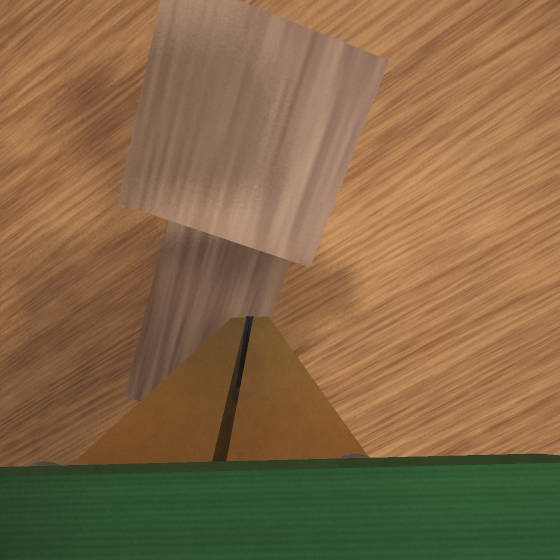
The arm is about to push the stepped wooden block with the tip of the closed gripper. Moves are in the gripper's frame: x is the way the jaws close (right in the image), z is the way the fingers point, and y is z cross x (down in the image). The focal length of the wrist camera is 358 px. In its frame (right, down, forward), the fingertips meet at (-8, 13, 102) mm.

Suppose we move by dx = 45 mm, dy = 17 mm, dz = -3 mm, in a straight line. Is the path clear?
Yes.
